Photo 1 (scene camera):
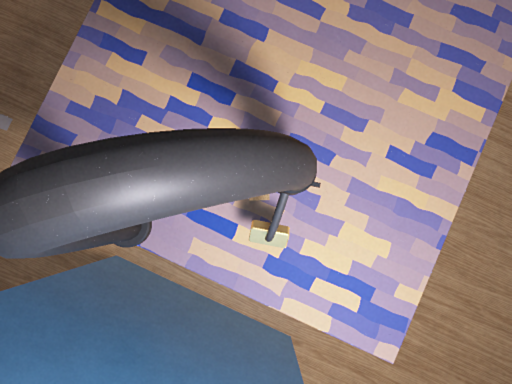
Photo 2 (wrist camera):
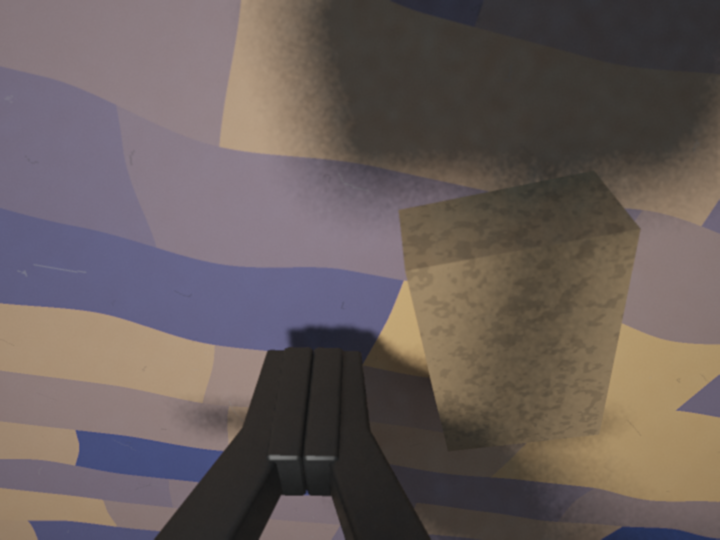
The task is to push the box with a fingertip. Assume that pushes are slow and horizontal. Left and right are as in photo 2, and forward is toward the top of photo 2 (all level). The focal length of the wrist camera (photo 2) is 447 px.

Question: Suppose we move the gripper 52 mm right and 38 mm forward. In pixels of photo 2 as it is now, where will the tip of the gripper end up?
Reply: (566, 253)

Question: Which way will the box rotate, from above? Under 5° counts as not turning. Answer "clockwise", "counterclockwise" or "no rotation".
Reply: clockwise

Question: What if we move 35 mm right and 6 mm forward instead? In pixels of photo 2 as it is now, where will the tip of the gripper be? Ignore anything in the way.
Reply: (456, 355)

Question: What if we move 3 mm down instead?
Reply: (316, 360)

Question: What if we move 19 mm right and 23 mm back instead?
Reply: (385, 417)

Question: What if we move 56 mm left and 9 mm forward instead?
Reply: (82, 345)

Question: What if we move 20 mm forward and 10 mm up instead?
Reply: (305, 350)

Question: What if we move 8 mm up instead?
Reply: (312, 394)
